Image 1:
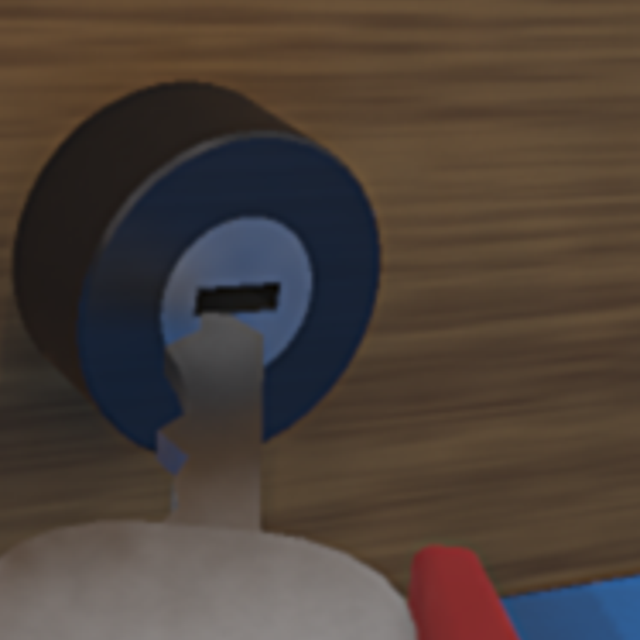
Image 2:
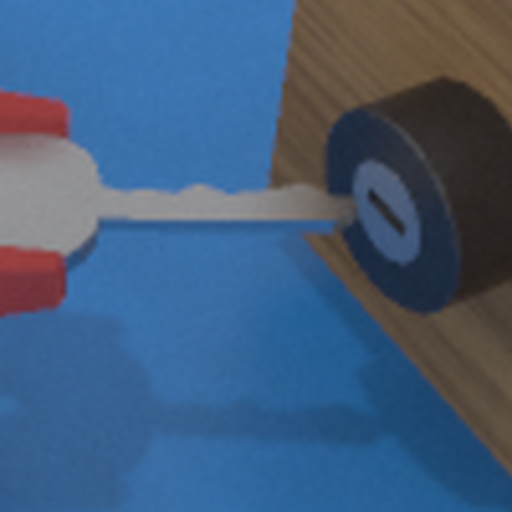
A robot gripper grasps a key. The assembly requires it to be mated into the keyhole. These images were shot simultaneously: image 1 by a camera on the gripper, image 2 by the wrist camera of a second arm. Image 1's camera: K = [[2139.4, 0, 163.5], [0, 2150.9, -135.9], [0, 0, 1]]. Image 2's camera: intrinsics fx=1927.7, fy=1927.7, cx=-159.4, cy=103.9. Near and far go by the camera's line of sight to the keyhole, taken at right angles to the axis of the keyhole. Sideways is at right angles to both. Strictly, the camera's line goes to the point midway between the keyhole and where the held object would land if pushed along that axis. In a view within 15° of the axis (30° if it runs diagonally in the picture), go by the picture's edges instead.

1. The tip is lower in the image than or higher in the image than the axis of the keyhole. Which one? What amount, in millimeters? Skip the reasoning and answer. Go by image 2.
Higher, 1.8 mm

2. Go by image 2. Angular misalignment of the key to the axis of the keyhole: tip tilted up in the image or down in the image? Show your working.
Tip at (355, 208)
30 mm back along its center line: (114, 205)
If it were straight, that would be at (148, 287)
The difference has a component of 91.0 px up in the image
At about 8.09 px/mm, that's 91.0 / 8.09 = 11.2 mm
Its back end leans asin(11.2 / 30) = 22° that way, so its tip points down in the image
So: Down

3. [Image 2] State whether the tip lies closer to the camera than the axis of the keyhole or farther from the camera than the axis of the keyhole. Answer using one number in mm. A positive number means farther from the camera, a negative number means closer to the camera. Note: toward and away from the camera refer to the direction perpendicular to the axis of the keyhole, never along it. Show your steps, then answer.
Image 2: tip at (355, 208), keyhole at (386, 212)
Image 1: tip at (215, 326), keyhole at (237, 299)
Let g be the gap along the axis, d the offset away from image 2's camera, and s the offset downward in image 2
s ≈ -1.8 mm
In image 2 it looks 3.3 mm out along the axis: 0.87 g + 0.49 d = 3.3
In image 1 it looks 2.7 mm across the axis (down is positive): 1.0 d + 0.01 s = 2.7
Solving: g = 2.3 mm, d = 2.7 mm
So: 2.7

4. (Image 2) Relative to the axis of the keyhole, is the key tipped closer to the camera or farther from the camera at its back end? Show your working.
If it were straight, the key would be seen about 61° from end-on
It's seen about 83° from end-on
Its back end leans 83 - 61 = 22° farther from the camera, so its tip points closer to the camera
So: Farther

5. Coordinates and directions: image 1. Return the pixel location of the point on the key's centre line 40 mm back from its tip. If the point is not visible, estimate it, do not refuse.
(193, 624)

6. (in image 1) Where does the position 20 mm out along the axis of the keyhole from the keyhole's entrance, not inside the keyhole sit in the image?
(376, 412)

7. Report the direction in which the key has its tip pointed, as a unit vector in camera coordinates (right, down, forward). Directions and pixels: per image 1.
[0.05, -0.22, 0.97]

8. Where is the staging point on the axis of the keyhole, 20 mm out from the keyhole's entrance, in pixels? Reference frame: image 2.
(249, 265)

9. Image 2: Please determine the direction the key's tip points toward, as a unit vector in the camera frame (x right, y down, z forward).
[0.99, 0.00, -0.14]

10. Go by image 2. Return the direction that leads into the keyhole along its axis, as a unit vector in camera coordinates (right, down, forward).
[0.91, -0.31, 0.27]

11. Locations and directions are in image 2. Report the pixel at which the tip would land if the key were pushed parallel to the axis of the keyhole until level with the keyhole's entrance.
(370, 202)

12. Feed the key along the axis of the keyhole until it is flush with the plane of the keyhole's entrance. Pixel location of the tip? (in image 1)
(201, 314)
